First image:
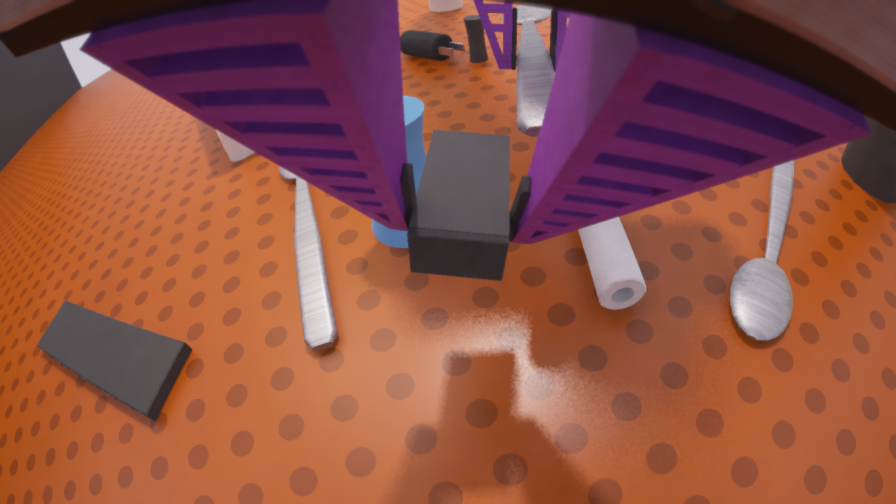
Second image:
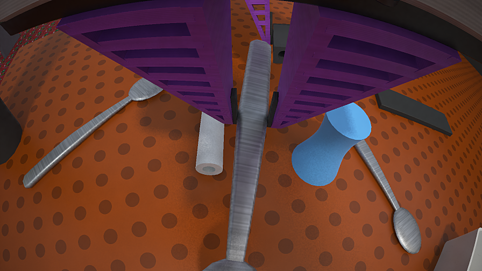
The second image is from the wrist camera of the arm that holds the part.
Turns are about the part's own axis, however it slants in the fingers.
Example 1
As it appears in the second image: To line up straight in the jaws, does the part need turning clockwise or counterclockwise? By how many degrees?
Counterclockwise, 12°
